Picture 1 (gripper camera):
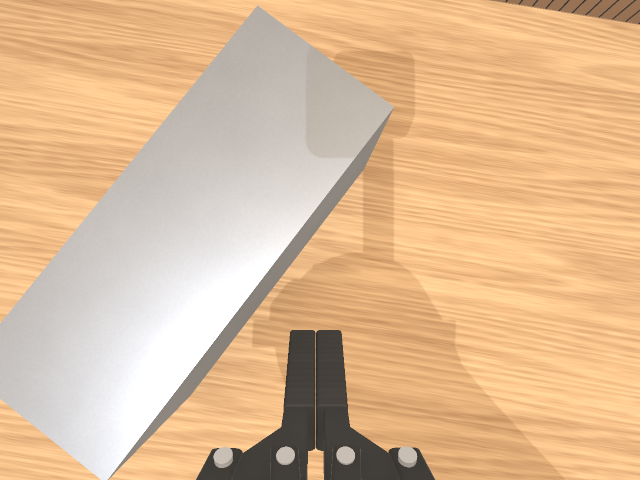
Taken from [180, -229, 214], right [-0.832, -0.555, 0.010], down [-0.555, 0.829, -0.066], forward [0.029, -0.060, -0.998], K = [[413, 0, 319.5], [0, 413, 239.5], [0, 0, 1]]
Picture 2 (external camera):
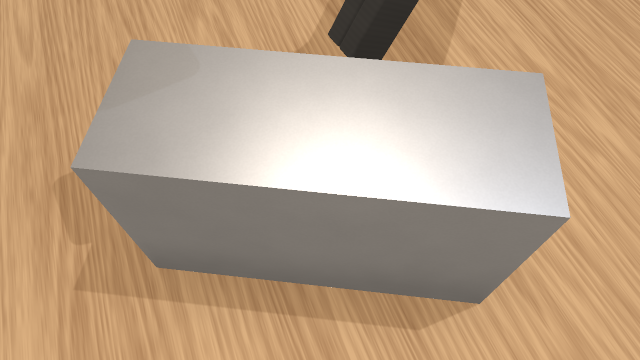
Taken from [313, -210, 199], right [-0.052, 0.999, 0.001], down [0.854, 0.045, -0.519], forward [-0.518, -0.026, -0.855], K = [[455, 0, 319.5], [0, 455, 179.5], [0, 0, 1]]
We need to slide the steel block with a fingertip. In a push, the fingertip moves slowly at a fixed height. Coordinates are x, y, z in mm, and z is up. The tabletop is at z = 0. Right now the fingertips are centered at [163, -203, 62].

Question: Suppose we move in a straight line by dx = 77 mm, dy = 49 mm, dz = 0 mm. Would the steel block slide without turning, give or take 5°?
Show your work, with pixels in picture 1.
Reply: The push goes from [315, 350] to [61, 344].
In picture 1, it goes mostly left.
The center of mass is at [216, 242]. Projected to the push's height, it's at [204, 239].
The push's line passes below the center of mass.
Pushing left, below the center of mass, turns it clockwise.
Answer: No
